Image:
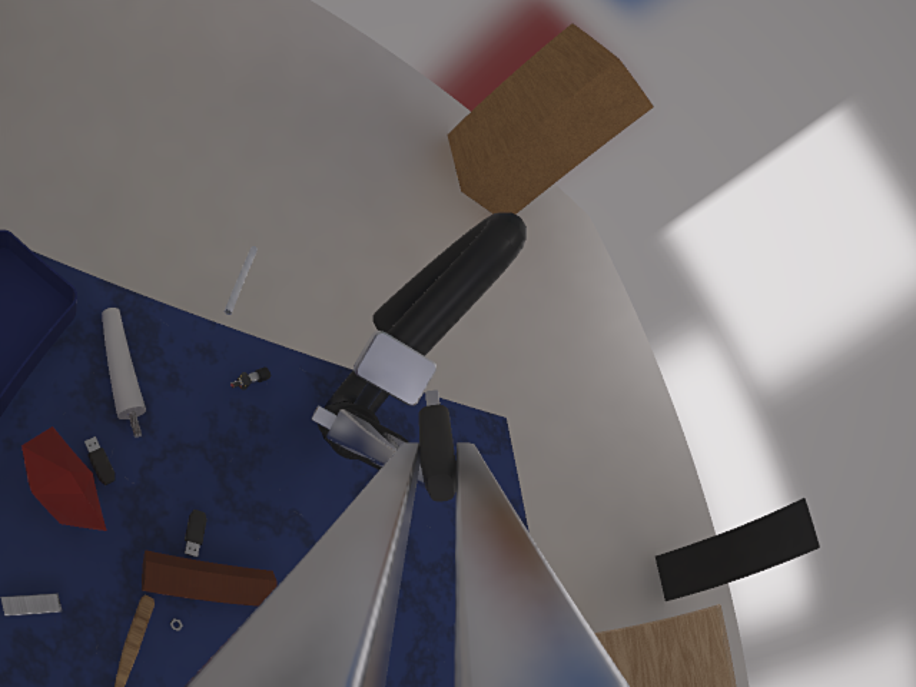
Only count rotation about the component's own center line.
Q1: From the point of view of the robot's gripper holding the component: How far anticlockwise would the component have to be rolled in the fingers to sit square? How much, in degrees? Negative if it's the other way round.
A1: -5
